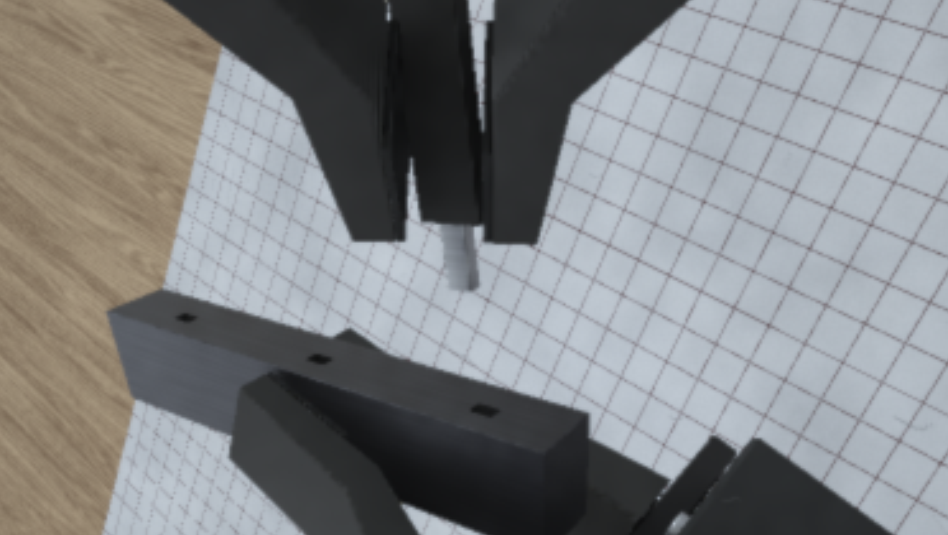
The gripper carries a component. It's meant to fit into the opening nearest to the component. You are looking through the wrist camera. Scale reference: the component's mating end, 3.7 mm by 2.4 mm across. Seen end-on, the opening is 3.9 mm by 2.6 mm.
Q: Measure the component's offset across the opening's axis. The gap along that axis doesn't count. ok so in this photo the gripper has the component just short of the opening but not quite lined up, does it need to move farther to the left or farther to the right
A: farther to the right
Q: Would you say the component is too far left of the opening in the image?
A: Yes
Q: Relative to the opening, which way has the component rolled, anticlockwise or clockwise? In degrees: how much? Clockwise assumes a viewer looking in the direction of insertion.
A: Hard to tell from this view: probably between 4° clockwise and 36° anticlockwise. A closer look or another angle would help.
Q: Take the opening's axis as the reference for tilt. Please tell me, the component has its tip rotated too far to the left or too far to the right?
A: Too far to the right.
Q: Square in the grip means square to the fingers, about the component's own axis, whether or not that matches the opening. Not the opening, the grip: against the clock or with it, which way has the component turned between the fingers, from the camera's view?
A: with
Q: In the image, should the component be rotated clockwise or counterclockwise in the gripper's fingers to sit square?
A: counterclockwise
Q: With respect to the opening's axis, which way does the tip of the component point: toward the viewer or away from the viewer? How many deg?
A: Toward, 3°
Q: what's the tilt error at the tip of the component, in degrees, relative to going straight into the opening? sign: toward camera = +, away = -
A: +3°
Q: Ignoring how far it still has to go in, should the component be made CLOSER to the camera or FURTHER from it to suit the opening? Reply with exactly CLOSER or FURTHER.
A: FURTHER
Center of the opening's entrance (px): [484, 410]
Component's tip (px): [464, 287]
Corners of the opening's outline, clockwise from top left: [468, 410], [478, 402], [501, 410], [491, 418]
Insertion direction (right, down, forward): [0.02, 0.83, 0.56]
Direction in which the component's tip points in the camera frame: [0.10, 0.85, 0.51]
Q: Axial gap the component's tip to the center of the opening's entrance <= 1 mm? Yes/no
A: No
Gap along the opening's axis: 19.0 mm
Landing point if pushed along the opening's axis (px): [470, 421]
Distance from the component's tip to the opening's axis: 3.5 mm
